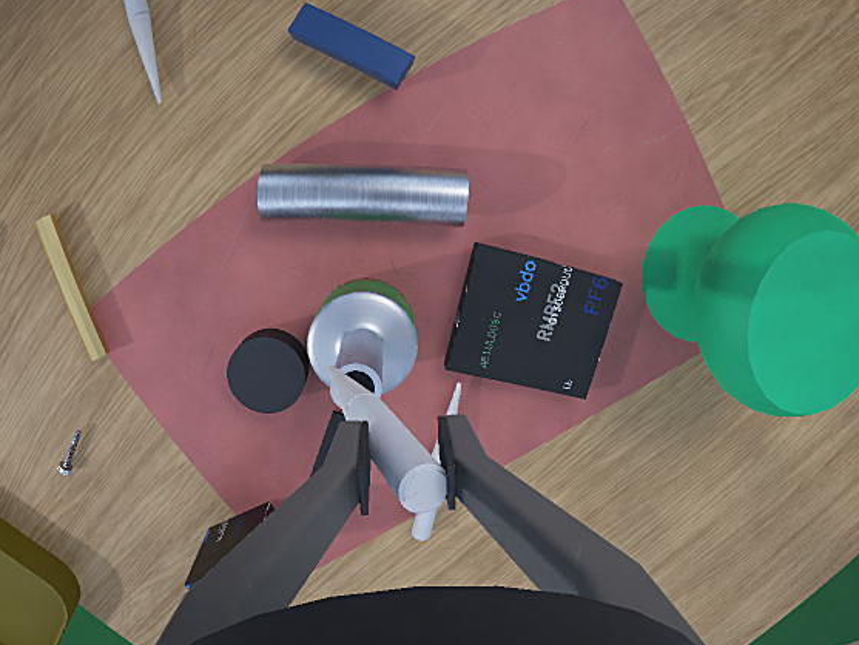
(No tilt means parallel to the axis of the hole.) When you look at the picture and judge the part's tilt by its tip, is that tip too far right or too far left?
The tip is too far left.
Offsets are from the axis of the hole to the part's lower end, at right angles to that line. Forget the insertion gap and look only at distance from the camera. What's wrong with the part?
Too close to the camera.
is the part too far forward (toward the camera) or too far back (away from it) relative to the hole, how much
too far forward, 9 mm
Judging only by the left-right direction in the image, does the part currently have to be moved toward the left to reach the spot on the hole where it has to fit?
No
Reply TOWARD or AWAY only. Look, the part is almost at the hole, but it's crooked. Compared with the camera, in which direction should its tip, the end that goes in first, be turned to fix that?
TOWARD
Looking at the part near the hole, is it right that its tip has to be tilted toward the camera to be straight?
Yes
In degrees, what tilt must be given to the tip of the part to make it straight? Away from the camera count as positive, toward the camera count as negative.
-7°
